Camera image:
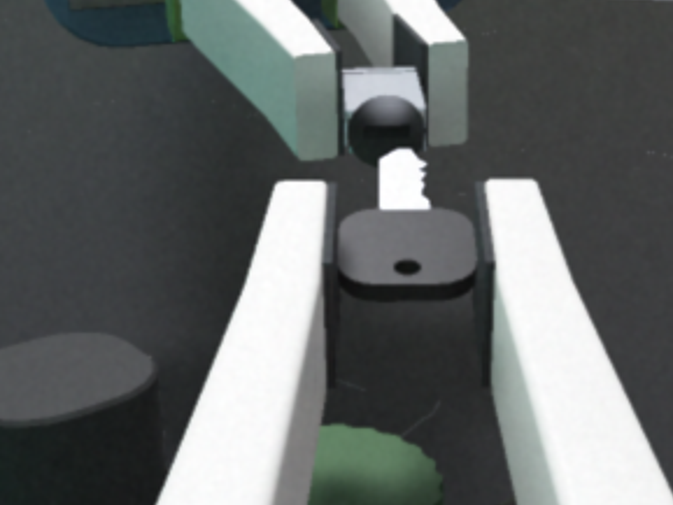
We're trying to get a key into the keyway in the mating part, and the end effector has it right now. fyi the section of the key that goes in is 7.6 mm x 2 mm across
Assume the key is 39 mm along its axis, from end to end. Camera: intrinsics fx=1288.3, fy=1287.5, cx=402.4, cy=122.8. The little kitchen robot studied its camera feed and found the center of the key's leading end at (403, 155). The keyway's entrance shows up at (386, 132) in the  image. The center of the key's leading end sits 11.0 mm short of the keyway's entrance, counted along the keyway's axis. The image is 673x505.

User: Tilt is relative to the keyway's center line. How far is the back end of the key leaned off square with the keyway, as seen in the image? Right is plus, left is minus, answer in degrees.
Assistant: -5°
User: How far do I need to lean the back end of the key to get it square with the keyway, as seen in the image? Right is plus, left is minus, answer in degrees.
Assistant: 5°
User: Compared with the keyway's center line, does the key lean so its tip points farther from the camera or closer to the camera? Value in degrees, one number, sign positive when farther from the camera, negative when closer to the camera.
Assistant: -6
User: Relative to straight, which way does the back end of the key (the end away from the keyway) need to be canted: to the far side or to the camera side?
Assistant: Camera side
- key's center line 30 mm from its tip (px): (406, 258)
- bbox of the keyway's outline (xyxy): [362, 124, 409, 139]
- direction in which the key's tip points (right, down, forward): [-0.01, -0.47, 0.88]
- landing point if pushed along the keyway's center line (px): (399, 131)
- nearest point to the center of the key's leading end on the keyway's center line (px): (390, 156)
